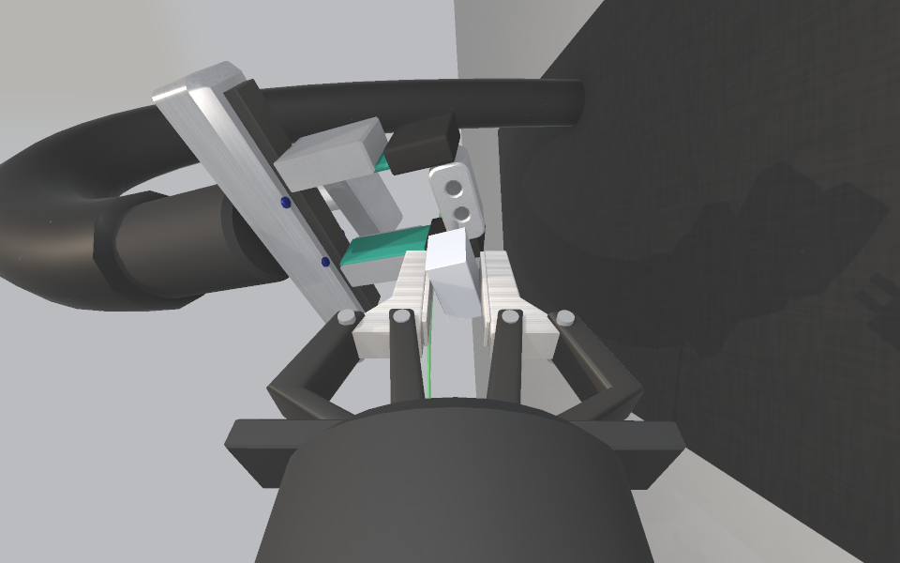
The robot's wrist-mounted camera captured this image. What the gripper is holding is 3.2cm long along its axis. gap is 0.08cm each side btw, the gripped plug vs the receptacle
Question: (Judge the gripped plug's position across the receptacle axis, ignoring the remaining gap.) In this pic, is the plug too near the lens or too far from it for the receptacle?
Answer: Too far
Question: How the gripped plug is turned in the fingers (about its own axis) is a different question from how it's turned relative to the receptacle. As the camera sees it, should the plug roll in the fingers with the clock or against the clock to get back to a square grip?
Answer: with the clock
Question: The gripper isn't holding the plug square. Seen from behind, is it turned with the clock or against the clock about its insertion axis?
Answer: It's turned against the clock.
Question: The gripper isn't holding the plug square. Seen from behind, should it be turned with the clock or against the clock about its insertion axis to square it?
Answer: It should be turned with the clock.
